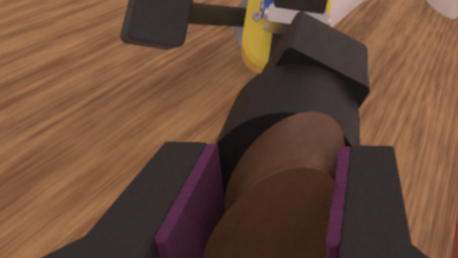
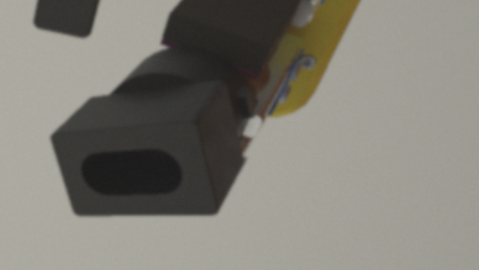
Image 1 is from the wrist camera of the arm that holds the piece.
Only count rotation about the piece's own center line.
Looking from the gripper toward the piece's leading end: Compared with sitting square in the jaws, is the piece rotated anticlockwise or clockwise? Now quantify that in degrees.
31° clockwise

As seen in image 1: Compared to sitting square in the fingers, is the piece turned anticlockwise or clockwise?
clockwise

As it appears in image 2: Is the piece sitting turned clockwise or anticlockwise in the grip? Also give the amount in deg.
31° anticlockwise

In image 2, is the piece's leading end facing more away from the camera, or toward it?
toward

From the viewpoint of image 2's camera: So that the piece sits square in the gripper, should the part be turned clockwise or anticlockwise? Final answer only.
clockwise
